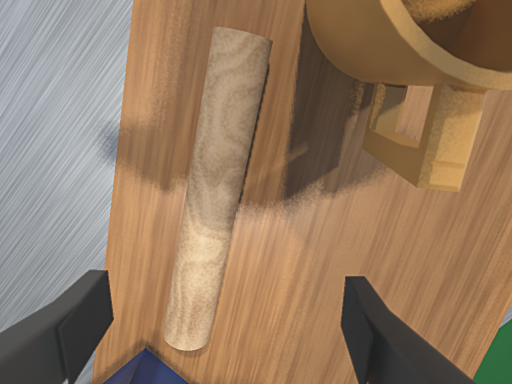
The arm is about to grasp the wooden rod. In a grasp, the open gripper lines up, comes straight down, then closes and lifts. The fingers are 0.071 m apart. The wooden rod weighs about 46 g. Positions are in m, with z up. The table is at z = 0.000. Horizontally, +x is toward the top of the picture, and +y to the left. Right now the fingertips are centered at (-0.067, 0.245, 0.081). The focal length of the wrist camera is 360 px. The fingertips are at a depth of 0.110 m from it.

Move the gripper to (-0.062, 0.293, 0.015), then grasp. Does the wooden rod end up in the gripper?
No

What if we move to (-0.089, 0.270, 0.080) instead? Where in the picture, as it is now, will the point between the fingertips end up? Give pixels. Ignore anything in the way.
(152, 353)

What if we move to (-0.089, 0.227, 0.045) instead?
(277, 292)

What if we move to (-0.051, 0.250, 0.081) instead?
(208, 250)

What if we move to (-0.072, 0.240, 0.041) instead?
(247, 252)

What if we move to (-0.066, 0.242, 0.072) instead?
(238, 277)

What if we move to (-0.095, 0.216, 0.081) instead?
(316, 371)

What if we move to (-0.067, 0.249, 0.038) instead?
(227, 238)
